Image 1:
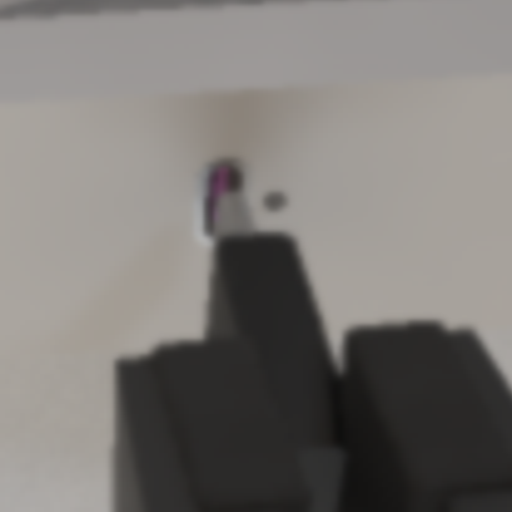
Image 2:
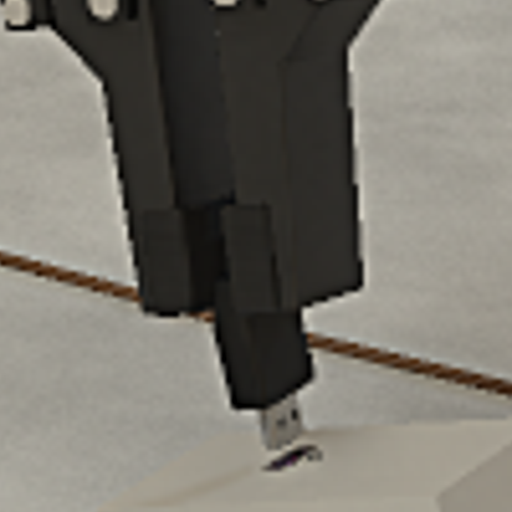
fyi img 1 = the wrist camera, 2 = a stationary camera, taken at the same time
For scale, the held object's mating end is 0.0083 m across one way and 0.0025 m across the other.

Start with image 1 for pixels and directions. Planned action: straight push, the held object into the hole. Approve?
Yes. It's lined up and straight, so slide it straight in.
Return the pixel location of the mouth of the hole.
(222, 202)
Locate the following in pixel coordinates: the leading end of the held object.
(228, 224)
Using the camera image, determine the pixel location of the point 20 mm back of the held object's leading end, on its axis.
(287, 426)
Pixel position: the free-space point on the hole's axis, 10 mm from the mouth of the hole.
(249, 295)
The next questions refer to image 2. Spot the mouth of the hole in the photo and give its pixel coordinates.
(290, 458)
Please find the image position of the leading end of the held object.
(286, 441)
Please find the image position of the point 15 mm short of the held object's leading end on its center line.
(261, 340)
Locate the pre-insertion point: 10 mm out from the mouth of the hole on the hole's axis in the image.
(273, 390)
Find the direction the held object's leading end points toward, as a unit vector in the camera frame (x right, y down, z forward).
[0.24, 0.94, 0.25]
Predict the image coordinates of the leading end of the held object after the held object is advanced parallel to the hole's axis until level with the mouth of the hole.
(289, 458)
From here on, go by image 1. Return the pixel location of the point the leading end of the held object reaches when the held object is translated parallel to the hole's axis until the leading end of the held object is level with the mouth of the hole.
(222, 202)
